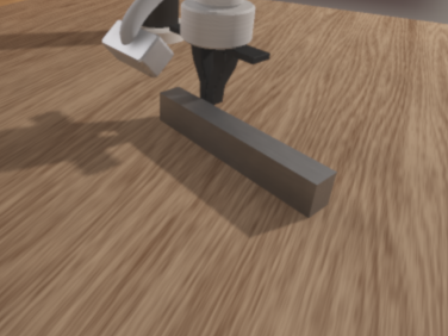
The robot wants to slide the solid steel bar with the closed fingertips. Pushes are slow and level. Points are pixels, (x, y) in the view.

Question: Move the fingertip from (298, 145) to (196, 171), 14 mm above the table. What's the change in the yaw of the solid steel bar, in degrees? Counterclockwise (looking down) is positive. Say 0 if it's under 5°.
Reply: -44
